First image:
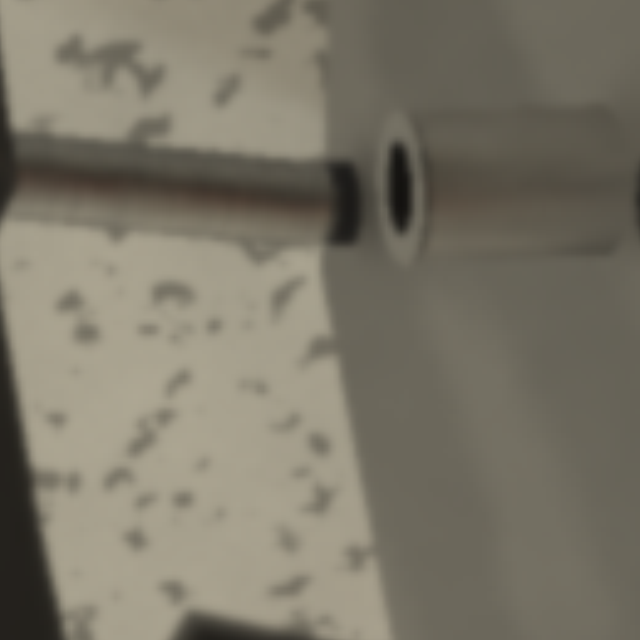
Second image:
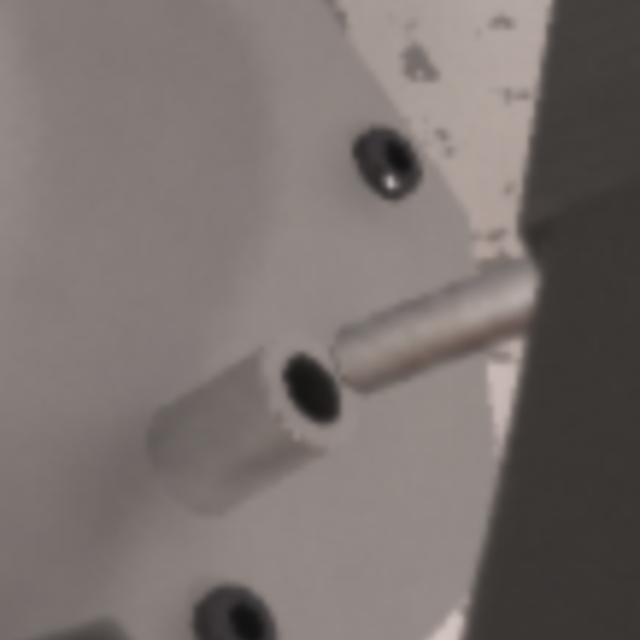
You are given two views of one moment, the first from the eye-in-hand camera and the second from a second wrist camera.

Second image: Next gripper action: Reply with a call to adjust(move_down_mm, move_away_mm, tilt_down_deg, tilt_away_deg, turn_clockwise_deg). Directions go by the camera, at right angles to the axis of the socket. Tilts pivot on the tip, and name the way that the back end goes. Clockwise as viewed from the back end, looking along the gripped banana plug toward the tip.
adjust(0.2, 0.7, -9, -5, 0)
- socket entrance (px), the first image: (400, 187)
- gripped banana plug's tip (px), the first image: (327, 207)
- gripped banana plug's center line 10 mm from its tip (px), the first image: (115, 185)
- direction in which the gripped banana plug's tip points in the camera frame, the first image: [0.98, 0.10, 0.18]
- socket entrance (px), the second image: (311, 389)
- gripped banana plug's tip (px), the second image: (347, 364)
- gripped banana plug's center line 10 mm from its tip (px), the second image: (502, 304)
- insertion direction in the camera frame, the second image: [-0.78, 0.45, 0.43]
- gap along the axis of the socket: 3 mm
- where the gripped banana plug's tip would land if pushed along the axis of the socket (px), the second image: (303, 391)
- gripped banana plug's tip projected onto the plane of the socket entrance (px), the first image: (402, 203)
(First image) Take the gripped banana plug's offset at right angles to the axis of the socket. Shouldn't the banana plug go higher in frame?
Yes
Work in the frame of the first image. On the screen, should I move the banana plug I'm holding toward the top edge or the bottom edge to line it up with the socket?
top
